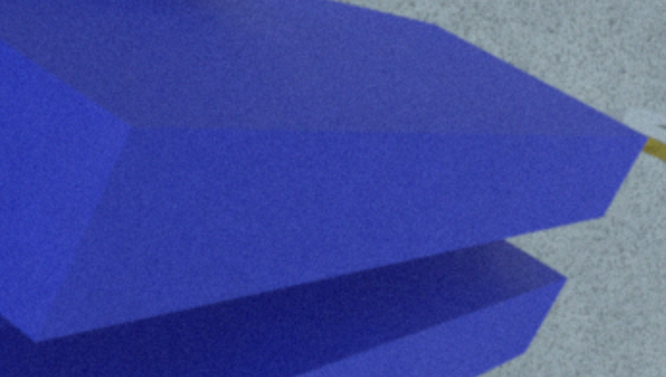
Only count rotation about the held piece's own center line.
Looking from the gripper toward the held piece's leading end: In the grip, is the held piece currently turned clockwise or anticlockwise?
Clockwise
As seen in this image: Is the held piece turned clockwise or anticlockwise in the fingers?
Clockwise
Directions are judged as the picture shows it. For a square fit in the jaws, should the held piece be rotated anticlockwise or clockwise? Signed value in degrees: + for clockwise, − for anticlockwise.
-30
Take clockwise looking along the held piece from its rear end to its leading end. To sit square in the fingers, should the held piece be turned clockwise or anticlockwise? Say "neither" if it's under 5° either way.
Anticlockwise
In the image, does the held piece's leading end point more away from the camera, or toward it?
Away
